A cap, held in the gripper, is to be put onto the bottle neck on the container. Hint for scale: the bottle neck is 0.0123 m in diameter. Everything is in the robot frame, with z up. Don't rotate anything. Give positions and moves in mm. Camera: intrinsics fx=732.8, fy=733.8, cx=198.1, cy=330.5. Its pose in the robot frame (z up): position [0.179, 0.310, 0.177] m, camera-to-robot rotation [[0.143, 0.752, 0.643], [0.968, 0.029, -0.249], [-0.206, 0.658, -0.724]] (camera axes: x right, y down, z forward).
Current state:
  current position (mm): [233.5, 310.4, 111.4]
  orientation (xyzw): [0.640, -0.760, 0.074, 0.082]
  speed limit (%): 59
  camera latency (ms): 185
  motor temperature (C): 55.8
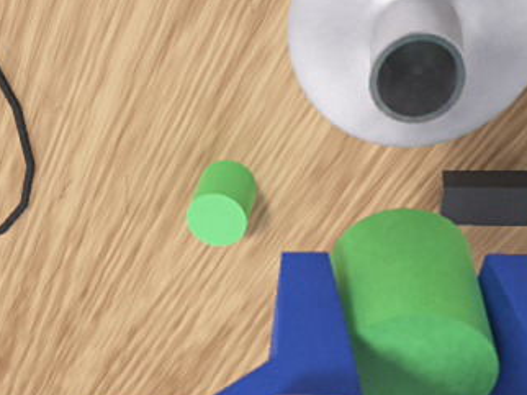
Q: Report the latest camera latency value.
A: 185 ms
